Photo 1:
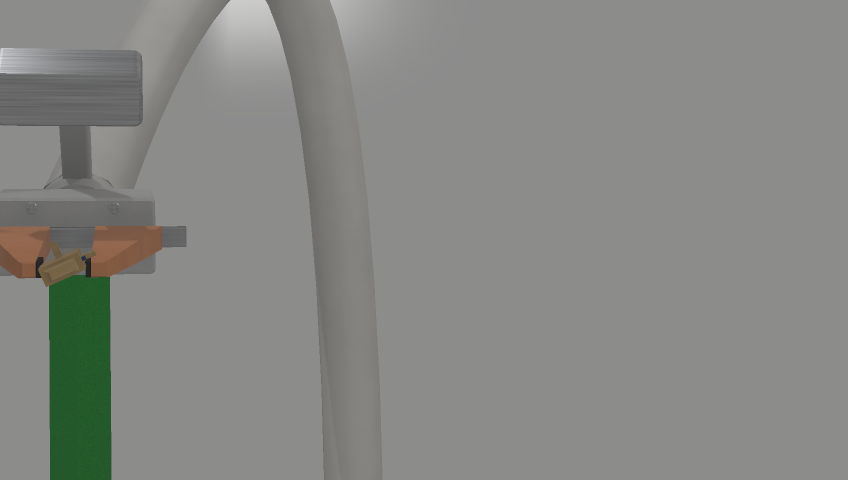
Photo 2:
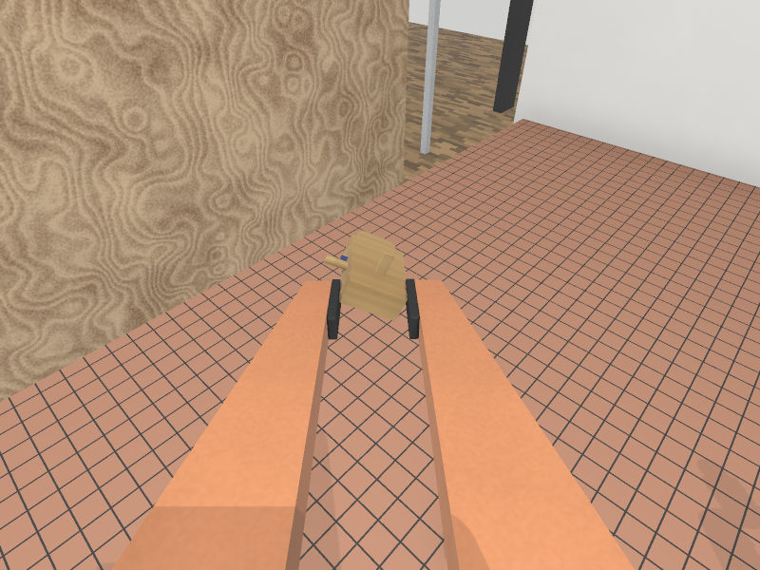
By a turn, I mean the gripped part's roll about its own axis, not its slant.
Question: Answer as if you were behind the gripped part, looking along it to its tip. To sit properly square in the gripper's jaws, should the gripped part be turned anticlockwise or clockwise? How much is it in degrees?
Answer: Anticlockwise, 24°

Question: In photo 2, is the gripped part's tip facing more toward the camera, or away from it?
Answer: Away

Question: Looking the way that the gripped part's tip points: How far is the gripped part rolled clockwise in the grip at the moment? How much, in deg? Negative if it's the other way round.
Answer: 24
